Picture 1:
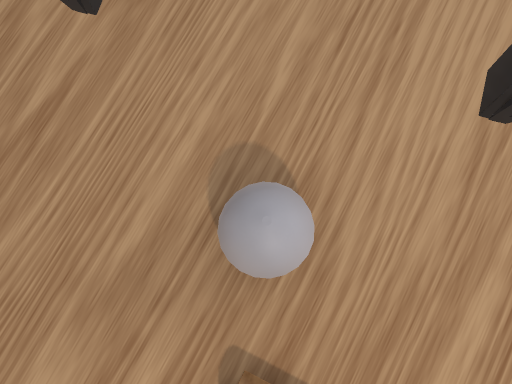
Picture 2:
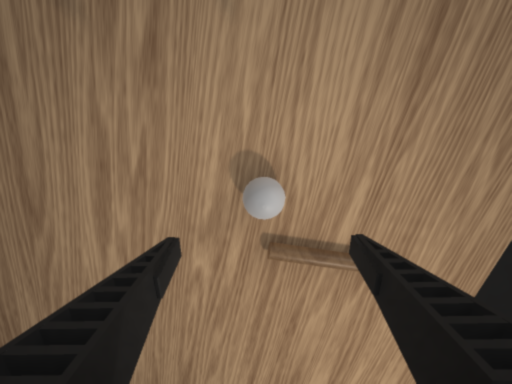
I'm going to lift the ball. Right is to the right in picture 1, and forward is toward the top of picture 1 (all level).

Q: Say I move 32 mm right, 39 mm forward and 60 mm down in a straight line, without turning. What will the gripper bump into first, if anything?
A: Nothing
